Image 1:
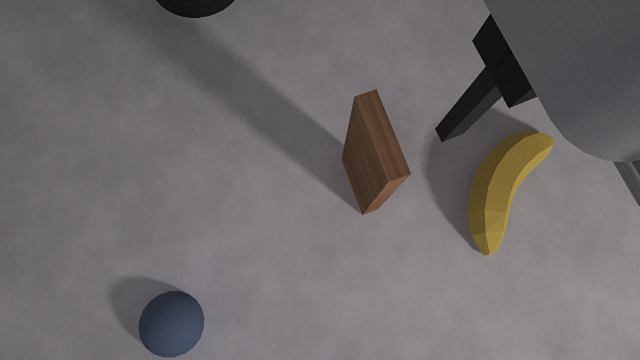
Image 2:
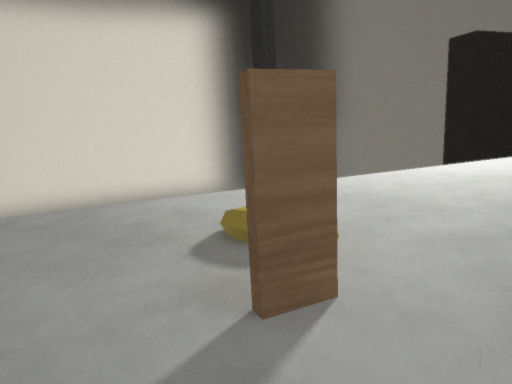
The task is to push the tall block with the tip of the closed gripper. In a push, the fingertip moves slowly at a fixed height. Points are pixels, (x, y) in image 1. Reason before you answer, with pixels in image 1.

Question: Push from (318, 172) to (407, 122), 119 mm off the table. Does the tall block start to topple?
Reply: Center of mass: (368, 164)
The push is 119 mm up, and the edge of the base is 7 mm past the center of mass.
Tipping takes table friction over about 0.1, and most tables have more.
Answer: Yes.
